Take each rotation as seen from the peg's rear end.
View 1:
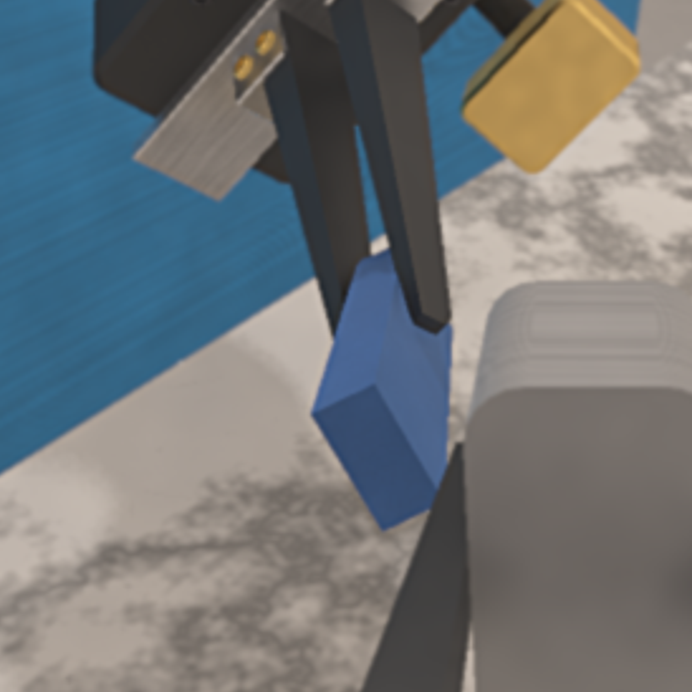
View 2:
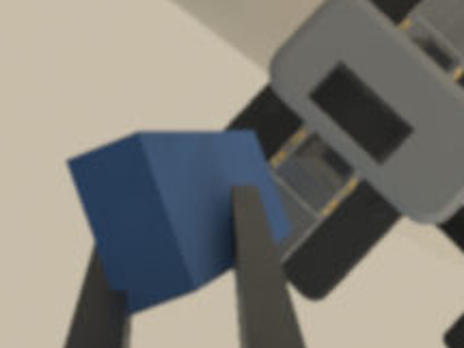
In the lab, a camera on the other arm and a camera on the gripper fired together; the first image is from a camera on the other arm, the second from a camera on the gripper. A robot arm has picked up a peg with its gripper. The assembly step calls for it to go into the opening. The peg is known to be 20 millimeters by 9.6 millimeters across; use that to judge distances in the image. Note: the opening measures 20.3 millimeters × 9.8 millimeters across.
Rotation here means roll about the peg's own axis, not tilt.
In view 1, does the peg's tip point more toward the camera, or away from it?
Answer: Toward

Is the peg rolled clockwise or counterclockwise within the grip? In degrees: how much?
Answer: Counterclockwise, 21 degrees

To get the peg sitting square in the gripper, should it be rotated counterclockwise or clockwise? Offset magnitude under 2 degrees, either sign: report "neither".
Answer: Clockwise
